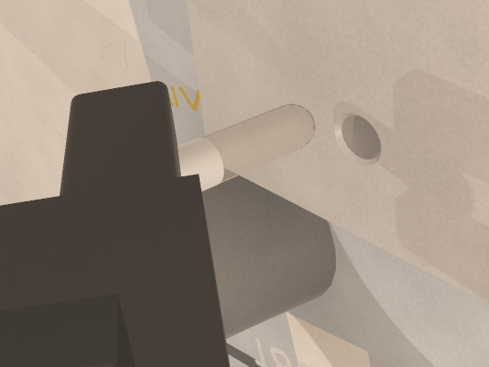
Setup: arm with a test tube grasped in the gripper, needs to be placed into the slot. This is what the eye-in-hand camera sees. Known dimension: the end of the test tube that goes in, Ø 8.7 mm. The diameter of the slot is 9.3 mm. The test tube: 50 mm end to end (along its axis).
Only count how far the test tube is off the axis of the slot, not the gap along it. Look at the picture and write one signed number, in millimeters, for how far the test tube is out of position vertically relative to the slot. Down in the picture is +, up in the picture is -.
-7.9 mm
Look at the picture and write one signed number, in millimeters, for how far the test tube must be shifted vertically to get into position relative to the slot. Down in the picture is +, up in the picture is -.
+7.9 mm
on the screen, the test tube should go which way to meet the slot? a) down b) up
a
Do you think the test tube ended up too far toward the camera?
No
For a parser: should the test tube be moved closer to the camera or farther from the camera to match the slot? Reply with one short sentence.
It should be moved closer to the camera.
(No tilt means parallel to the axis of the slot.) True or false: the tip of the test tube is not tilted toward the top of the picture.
True
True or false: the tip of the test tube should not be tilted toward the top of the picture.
False
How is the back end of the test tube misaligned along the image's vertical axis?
Tilted up
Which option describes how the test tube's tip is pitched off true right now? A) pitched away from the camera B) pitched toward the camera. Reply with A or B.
A
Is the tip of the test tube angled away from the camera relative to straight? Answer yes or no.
yes
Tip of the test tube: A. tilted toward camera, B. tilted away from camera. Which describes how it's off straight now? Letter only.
B
